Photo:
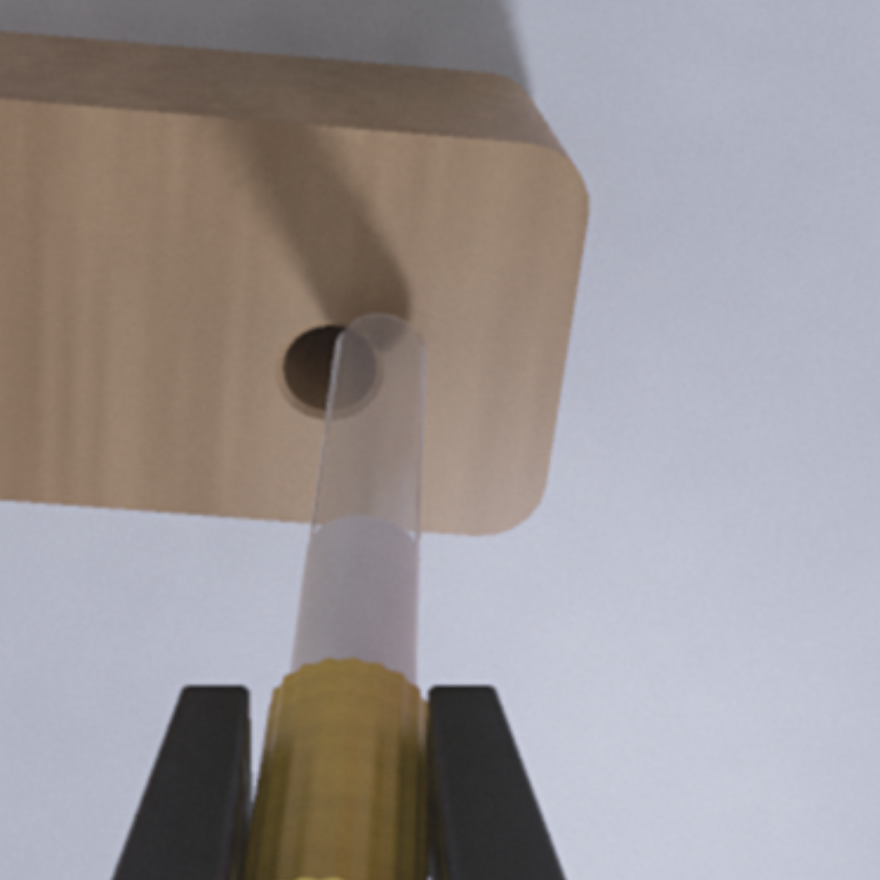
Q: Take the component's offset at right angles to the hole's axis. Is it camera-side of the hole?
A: Yes.

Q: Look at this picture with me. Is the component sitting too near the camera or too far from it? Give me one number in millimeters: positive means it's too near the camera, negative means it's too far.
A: +3.5 mm

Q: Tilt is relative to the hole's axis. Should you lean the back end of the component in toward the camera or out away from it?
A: toward

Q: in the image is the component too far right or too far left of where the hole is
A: too far right

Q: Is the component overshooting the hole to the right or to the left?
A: right

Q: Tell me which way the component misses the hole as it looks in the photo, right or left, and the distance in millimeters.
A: Right, 4.7 millimeters

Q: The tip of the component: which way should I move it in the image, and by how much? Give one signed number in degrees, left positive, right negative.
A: 4.8°

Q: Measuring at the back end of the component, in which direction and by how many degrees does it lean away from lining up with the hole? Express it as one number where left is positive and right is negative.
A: +4.8°

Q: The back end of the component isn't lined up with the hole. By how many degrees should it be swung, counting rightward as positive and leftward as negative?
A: +4.8°
